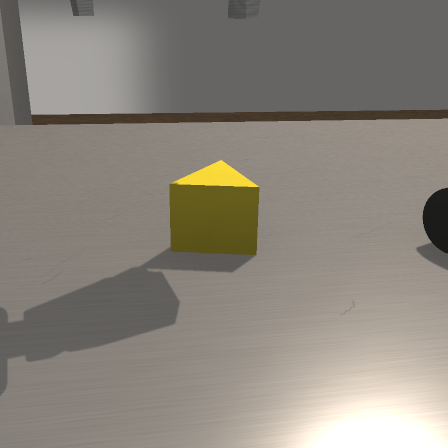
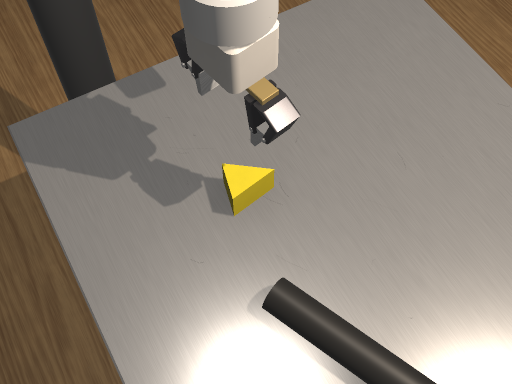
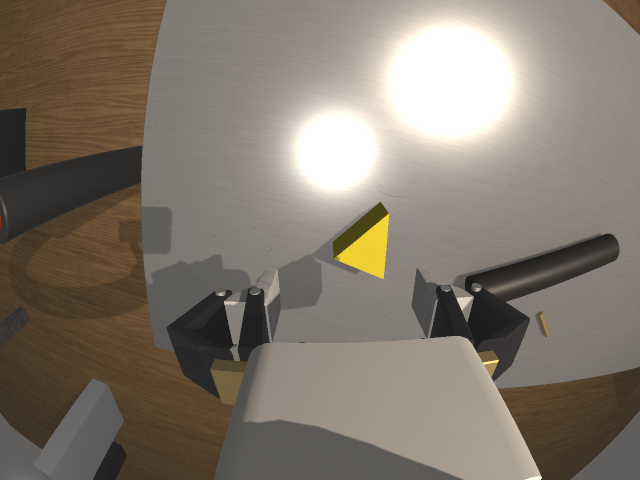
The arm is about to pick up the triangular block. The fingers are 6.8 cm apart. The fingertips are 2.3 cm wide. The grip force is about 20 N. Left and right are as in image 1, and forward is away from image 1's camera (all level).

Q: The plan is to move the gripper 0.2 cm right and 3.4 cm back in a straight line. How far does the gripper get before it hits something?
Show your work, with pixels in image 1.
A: Path of the gripper's tip: (167, 17) to (164, 17)
Height above the table: 10.8 cm to 10.8 cm
Nothing is in the way.
Answer: All the way
